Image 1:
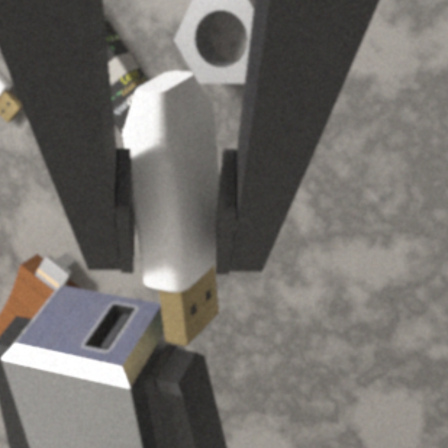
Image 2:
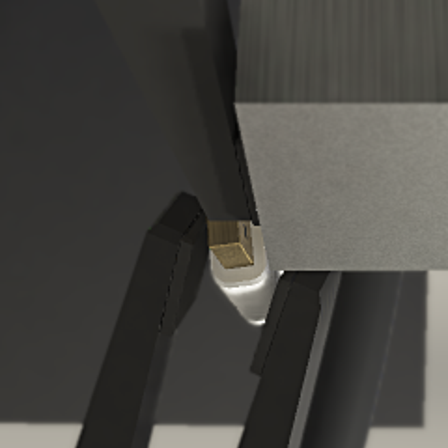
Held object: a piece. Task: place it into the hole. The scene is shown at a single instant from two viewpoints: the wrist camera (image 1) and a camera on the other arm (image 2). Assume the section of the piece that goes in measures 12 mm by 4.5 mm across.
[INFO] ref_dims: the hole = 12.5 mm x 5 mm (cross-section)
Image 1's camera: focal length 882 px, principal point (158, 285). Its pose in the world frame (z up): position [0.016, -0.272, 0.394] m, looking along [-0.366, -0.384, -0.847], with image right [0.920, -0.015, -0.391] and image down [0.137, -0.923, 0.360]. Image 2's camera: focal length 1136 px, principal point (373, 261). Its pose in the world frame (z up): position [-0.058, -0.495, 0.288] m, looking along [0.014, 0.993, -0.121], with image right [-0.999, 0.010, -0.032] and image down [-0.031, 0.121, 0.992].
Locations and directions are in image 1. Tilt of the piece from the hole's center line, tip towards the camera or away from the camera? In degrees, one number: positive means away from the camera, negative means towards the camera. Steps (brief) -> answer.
If it were straight, the piece would be seen about 49° from end-on
It's seen about 59° from end-on
Its rear end leans 59 - 49 = 10° away from the camera, so its tip points towards the camera
Answer: -10
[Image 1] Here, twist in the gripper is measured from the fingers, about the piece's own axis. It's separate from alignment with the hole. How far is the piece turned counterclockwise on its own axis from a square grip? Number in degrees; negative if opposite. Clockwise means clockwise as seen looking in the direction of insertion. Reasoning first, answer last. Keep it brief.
Across its tip, its midline runs from (182, 325) to (204, 330)
Square in the fingers, that would run from (180, 328) to (205, 326)
So it's rolled about 31° clockwise
Answer: -31
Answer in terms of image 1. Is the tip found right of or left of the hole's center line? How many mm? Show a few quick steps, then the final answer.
Tip at (193, 327), hole at (110, 326)
Gap along the axis ≈ 3.2 mm
Pushed straight in, it lands at (194, 340)
Its miss has a component of 80.7 px right
Scale that way ≈ 5.45 px/mm
Offset = 80.7 / 5.45 = 14.8 mm
Answer: right, 14.8 mm
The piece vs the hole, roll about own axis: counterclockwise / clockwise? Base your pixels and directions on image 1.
clockwise
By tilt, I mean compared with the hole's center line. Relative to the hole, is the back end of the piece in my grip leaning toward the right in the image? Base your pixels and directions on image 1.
Yes
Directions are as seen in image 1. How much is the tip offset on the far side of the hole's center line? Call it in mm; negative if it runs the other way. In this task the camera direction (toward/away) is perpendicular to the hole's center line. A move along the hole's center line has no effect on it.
-8.1
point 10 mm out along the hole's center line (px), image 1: (101, 284)
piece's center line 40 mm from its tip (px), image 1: (168, 110)
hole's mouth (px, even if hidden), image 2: (341, 198)
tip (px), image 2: (220, 204)
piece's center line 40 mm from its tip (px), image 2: (263, 275)
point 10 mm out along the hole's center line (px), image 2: (343, 230)
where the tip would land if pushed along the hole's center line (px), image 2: (218, 194)
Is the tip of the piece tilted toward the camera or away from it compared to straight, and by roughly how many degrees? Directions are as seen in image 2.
Toward the camera, 8°
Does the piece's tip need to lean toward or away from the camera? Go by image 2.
It needs to lean away from the camera.
